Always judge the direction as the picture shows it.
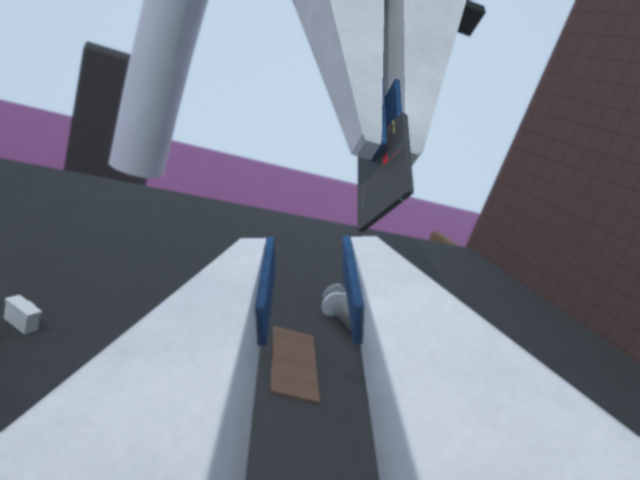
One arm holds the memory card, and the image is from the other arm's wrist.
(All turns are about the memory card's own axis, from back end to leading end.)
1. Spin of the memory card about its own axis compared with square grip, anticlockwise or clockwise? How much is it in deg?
14° clockwise
